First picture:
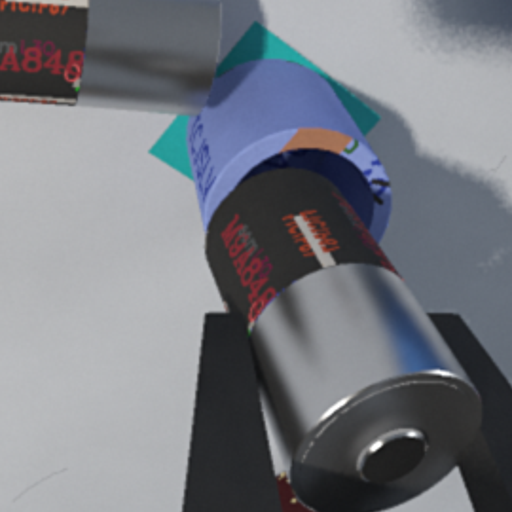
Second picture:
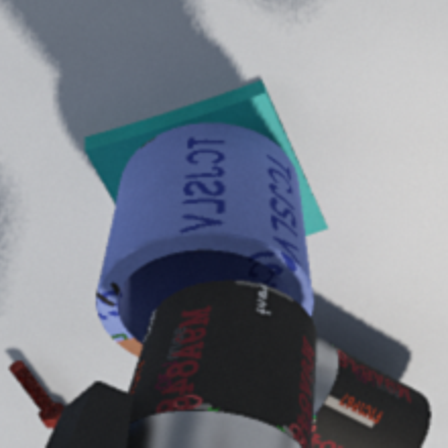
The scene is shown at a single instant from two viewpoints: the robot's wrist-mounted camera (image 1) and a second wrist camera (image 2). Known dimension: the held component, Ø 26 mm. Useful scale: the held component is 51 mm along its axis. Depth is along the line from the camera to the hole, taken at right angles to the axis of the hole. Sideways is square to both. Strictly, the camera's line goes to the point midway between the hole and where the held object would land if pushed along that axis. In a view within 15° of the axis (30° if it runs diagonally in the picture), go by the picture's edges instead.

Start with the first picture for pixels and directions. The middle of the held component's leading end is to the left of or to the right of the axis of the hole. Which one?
left
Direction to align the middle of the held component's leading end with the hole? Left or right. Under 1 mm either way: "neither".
right
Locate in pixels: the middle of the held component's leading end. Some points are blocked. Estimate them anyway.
[277, 235]
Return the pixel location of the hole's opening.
[300, 217]
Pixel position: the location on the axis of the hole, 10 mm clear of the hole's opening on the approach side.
[312, 249]
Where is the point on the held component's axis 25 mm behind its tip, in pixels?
[326, 326]
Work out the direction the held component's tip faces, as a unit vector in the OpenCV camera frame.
[-0.10, -0.57, 0.82]
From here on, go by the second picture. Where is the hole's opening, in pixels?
[203, 309]
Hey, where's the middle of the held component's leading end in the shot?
[232, 336]
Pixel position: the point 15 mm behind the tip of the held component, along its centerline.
[220, 402]
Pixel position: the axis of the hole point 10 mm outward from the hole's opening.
[201, 352]
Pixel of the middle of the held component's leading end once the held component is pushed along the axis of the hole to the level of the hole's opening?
[232, 317]
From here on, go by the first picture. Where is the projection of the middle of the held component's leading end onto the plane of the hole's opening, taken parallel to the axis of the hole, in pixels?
[272, 220]
